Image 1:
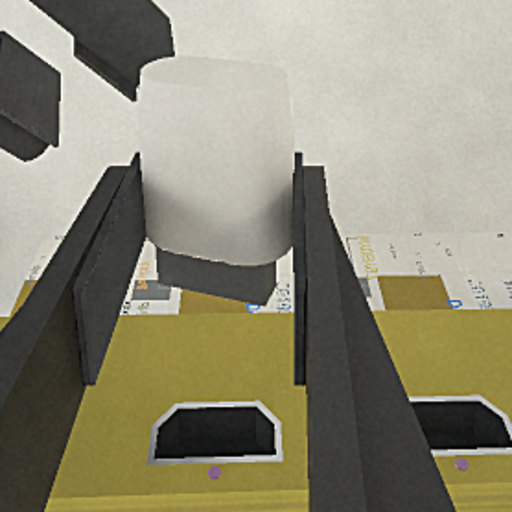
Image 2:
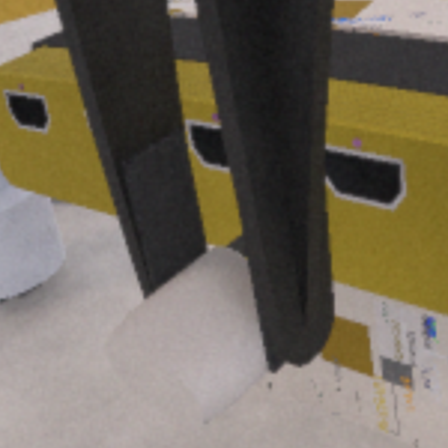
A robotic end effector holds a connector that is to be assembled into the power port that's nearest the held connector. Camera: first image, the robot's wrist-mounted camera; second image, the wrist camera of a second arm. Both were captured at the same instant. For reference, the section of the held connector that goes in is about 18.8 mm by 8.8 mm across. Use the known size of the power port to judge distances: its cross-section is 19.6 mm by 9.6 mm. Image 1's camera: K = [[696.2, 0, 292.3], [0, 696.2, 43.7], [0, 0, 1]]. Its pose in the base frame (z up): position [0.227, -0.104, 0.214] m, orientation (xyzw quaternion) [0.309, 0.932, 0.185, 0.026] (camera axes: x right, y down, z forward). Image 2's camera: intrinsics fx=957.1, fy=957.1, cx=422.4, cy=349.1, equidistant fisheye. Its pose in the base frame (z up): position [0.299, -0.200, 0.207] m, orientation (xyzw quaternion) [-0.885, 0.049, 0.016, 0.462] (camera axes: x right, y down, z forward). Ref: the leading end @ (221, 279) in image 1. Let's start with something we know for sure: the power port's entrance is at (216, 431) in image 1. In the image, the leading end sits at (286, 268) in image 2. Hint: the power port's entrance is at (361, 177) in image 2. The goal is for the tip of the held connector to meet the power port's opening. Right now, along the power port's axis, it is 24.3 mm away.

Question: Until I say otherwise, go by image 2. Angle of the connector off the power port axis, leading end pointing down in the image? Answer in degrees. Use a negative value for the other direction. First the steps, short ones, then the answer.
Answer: Leading end at (286, 268)
30 mm back along its center line: (179, 359)
If it were straight, that would be at (172, 350)
The difference has a component of 11.2 px down in the image
At about 5.89 px/mm, that's 11.2 / 5.89 = 1.9 mm
Its rear end leans asin(1.9 / 30) = 4° that way, so its leading end points up in the image
So: -4
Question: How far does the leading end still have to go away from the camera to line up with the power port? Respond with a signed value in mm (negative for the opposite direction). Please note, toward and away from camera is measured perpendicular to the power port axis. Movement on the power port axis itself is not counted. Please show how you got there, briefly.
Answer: Image 2: leading end at (286, 268), power port at (361, 177)
Image 1: leading end at (221, 279), power port at (216, 431)
Let g be the gap along the axis, d the offset away from image 2's camera, and s the offset downward in image 2
s ≈ 6.5 mm
In image 2 it looks 21.1 mm out along the axis: 0.72 g + 0.7 d - 0.02 s = 21.1
In image 1 it looks 0.8 mm across the axis (right is positive): 0.83 d - 0.56 s = 0.8
Solving: g = 24.3 mm, d = 5.3 mm
So: -5.3
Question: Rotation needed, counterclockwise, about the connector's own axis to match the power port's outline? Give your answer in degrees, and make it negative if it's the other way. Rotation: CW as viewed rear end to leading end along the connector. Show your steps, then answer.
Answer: Across its leading end, its midline runs from (248, 244) to (326, 293)
Matched to the power port, that would run from (249, 258) to (326, 279)
So it's rolled about 21° clockwise
So: +21
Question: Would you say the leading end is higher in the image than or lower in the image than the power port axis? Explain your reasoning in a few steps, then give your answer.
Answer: Leading end at (286, 268), power port at (361, 177)
Gap along the axis ≈ 24.3 mm
Pushed straight in, it lands at (364, 214)
Its miss has a component of 32.1 px down in the image
Scale that way ≈ 4.93 px/mm
Offset = 32.1 / 4.93 = 6.5 mm
So: Lower
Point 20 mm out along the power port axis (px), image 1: (216, 338)
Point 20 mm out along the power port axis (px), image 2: (296, 219)
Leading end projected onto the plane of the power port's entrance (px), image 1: (220, 389)
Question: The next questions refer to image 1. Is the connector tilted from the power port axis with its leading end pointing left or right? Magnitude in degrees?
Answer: 2° right
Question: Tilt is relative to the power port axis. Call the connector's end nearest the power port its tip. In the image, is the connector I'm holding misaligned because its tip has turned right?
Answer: Yes
